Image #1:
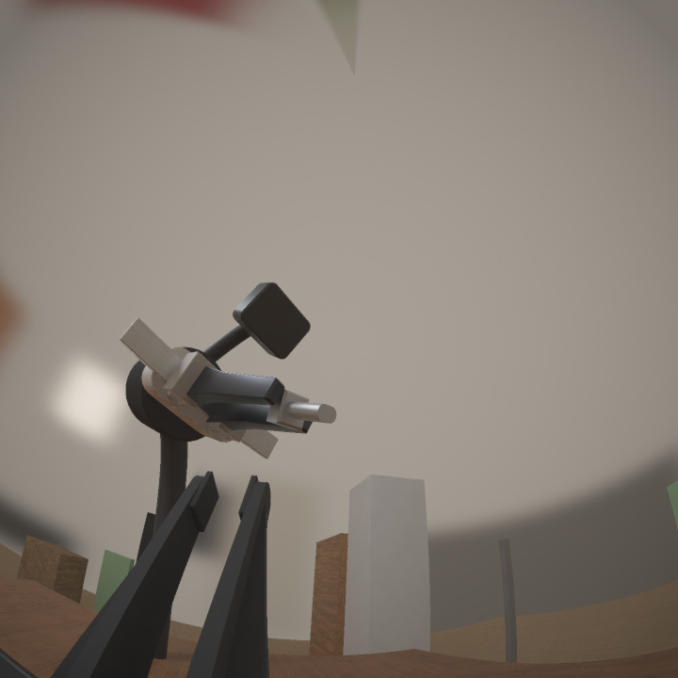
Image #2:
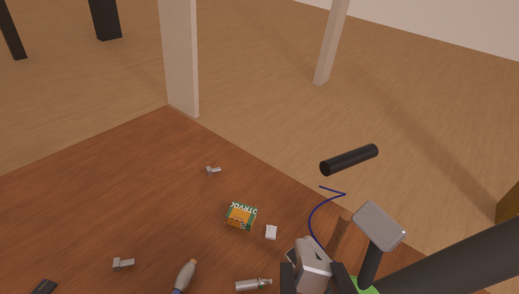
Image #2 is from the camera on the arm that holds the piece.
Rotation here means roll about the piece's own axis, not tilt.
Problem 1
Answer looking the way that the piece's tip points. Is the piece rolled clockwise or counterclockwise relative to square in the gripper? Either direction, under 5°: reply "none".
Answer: Clockwise
